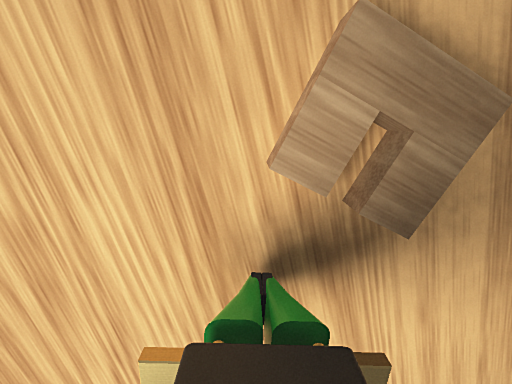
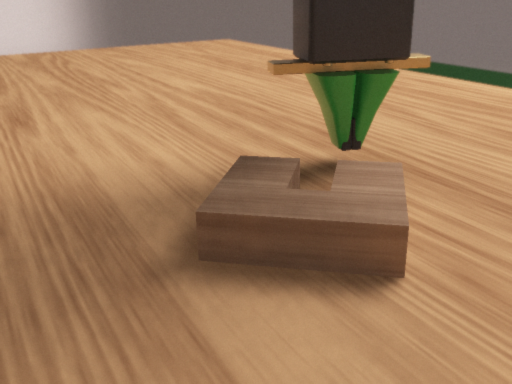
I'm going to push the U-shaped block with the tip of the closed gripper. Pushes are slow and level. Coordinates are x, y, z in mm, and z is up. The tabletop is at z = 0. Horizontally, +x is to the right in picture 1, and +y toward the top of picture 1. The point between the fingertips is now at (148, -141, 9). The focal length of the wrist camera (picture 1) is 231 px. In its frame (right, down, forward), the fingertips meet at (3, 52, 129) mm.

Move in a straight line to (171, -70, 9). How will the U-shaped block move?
It slides, and turns clockwise by about 15° (seen from above).

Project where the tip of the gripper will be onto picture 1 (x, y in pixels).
(308, 159)

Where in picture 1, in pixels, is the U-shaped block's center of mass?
(378, 129)
